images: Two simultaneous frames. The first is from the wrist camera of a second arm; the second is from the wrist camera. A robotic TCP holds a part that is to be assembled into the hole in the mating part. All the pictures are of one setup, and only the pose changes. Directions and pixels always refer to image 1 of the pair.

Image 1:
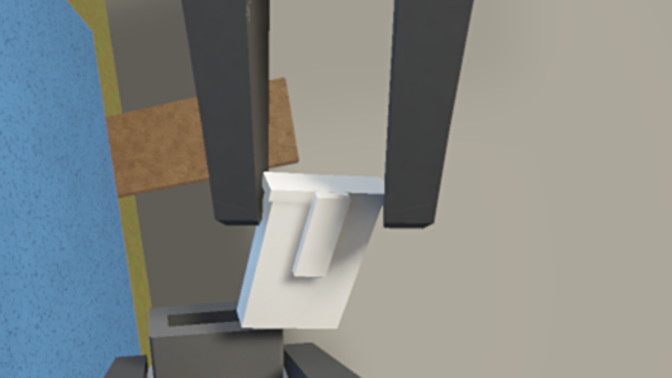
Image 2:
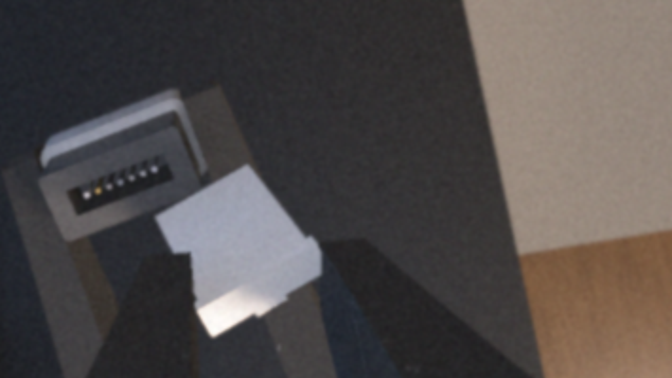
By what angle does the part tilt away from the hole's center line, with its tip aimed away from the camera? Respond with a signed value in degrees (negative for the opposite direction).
+12.5
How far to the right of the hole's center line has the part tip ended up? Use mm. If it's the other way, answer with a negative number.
+13.1
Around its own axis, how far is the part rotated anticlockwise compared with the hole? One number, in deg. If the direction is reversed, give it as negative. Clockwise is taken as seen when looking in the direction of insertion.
+5.2
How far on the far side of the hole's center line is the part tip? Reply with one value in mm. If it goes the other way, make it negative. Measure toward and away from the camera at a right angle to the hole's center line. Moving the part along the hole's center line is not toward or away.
-5.6
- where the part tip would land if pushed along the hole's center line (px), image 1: [286, 330]

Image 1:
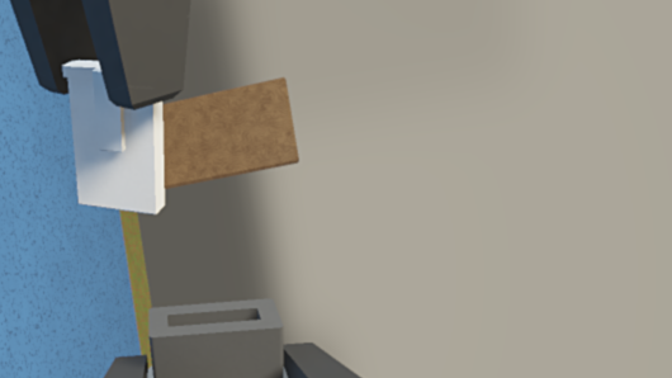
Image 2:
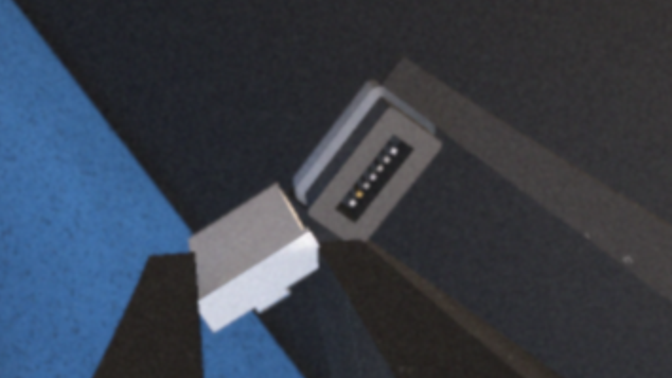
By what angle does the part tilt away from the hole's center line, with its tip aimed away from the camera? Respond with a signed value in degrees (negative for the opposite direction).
+5.3
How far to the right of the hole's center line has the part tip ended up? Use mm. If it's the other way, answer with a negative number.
-16.0
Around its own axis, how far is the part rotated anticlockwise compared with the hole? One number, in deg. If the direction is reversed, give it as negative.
-21.8
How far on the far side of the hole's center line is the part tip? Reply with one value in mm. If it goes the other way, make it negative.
+18.2
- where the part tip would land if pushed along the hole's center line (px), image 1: [130, 284]

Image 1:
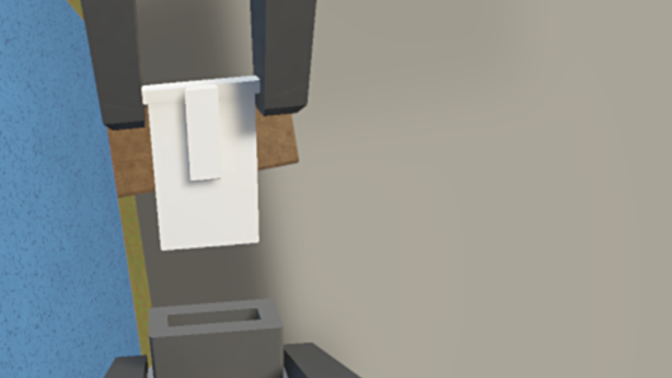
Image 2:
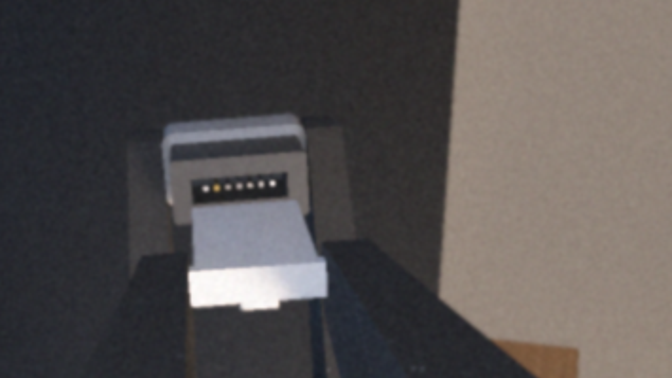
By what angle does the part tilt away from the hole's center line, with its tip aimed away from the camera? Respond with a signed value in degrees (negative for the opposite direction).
0.0
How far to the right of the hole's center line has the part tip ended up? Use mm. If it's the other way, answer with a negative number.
0.0
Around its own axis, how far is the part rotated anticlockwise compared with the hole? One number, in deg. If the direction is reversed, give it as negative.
0.0
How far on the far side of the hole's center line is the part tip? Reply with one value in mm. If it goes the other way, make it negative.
0.0
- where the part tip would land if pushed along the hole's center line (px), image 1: [213, 317]

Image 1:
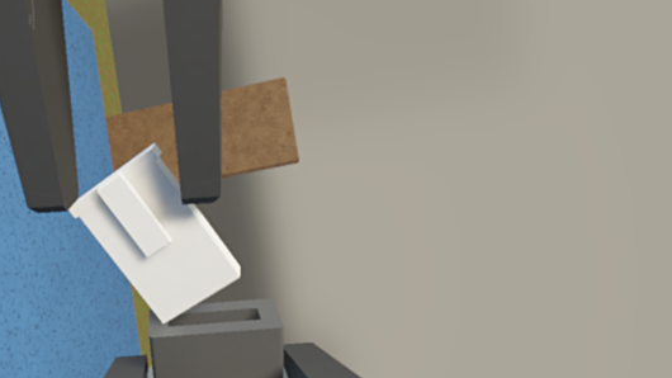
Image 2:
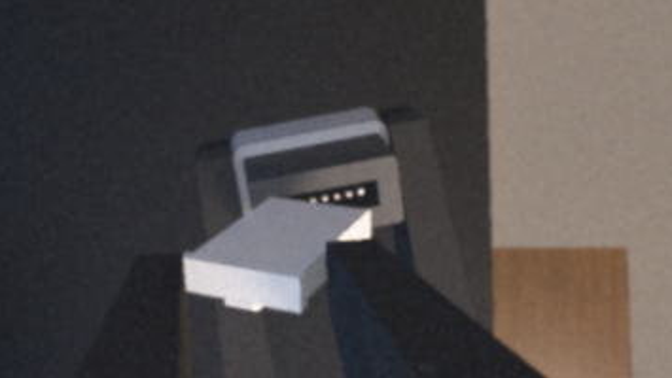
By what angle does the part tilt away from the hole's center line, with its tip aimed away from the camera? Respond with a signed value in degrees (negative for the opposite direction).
-5.1
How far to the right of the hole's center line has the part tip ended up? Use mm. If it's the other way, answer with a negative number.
-1.8
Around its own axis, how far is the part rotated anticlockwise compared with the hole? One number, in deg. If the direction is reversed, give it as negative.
-6.5
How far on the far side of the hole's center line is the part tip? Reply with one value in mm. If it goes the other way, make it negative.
-0.2
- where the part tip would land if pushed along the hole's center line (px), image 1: [203, 318]

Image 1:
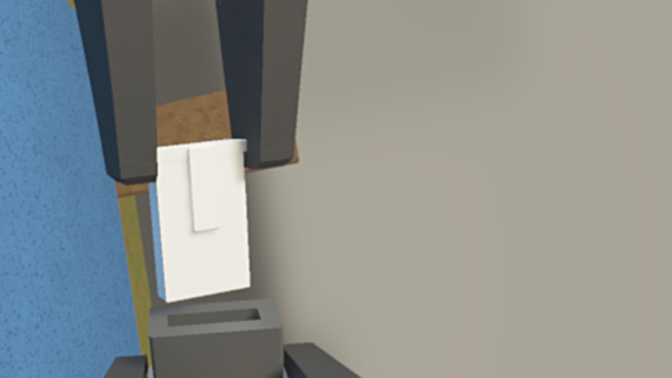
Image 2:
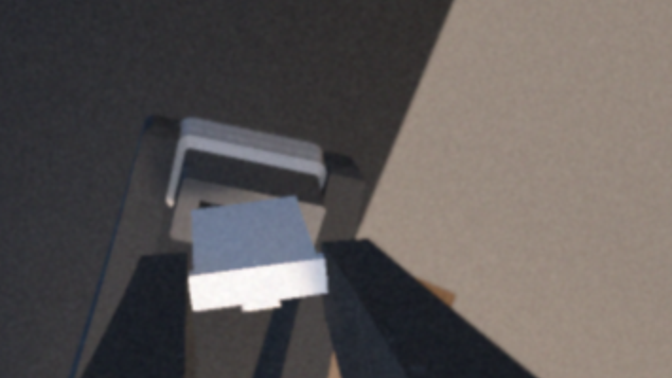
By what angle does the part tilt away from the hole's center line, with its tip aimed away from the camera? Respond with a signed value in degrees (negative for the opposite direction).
-9.2
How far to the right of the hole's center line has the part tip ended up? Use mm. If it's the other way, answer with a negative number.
-1.4
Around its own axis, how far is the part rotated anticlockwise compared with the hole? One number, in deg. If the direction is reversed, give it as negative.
+20.8
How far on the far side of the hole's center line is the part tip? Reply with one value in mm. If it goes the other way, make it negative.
+3.2
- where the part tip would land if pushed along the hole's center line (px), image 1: [205, 309]

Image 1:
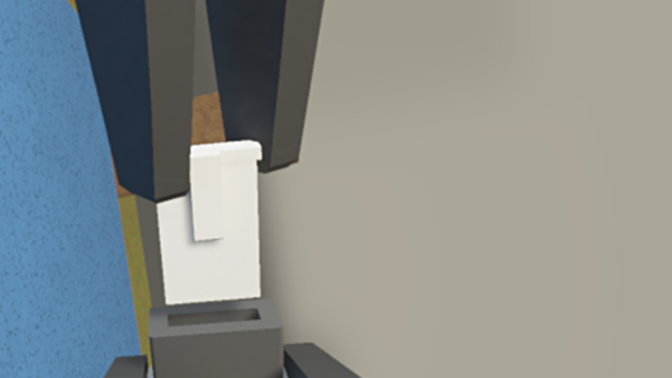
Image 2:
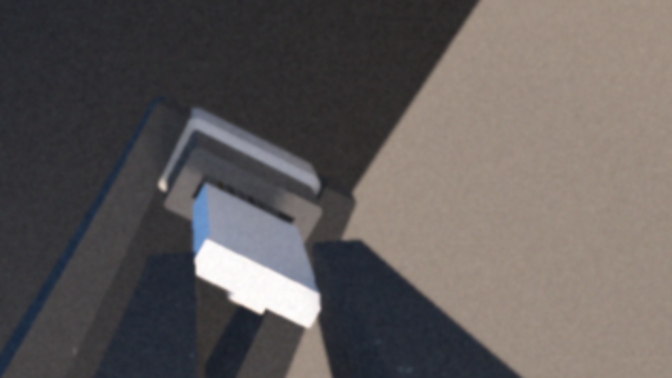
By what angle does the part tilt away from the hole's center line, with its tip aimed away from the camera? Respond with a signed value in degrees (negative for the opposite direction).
-0.1
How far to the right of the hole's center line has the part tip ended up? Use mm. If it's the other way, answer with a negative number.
0.0
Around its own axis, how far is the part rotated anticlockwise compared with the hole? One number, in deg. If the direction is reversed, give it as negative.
0.0
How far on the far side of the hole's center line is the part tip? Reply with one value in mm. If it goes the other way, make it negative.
0.0
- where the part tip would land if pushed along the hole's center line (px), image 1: [213, 317]
